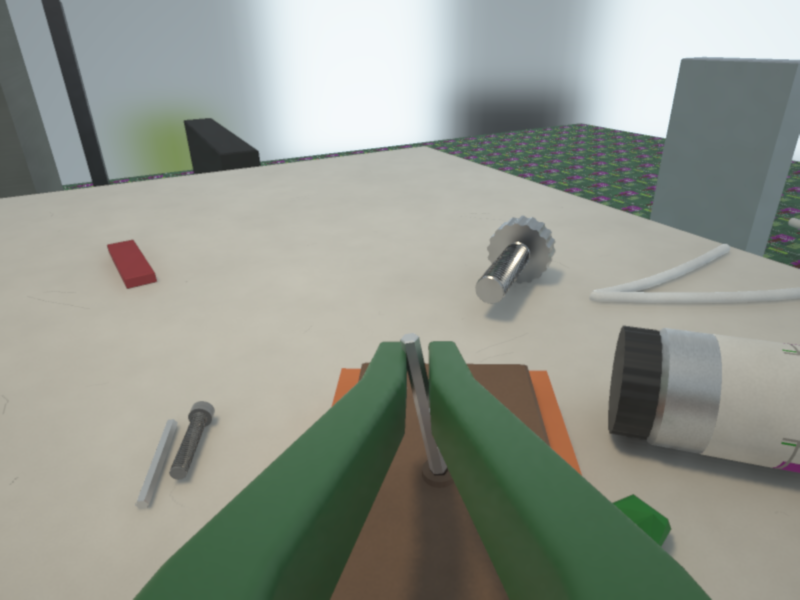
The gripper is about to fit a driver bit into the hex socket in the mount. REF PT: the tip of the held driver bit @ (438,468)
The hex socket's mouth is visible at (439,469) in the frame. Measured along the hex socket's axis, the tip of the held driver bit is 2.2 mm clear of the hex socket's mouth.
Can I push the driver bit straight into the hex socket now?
No. Tilt the driver bit's back end 10° to the right, pivoting on its tip. Move the driver bit 2.2 mm away from the viewer. Then push it straight in.
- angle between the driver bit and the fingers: 74°
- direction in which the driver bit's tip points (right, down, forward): [0.20, 0.88, 0.44]
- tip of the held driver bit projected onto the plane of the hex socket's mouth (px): (438,475)
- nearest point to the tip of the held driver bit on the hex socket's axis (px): (439,463)
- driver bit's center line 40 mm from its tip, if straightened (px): (440,342)
